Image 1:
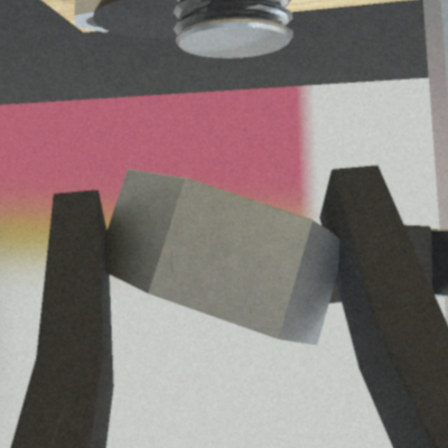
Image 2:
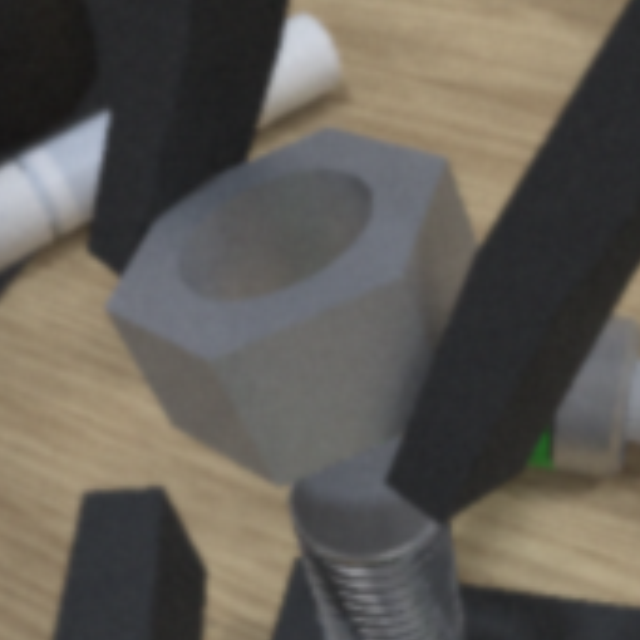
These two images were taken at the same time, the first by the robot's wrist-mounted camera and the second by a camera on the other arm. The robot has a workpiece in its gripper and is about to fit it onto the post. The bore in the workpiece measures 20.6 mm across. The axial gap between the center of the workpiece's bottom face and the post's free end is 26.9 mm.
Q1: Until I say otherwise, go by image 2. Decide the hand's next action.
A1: Swing the workpiece's tail end 11° right and 14° to the near side, pivoting on its leading end. Move the workpiece 1 mm right and 1 mm to the far side. Then push it straight on.
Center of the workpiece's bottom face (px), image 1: [235, 203]
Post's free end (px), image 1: [232, 43]
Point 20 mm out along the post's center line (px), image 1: [235, 161]
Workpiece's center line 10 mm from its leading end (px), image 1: [216, 263]
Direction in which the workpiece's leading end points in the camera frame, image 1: [0.32, -0.94, 0.15]
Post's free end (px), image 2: [366, 491]
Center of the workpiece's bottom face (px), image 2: [333, 359]
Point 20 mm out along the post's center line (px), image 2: [347, 392]
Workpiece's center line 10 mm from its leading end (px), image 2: [299, 286]
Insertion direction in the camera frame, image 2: [0.05, 0.64, 0.77]
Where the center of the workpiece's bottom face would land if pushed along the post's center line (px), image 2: [361, 496]
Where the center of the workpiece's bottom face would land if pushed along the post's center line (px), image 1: [232, 45]
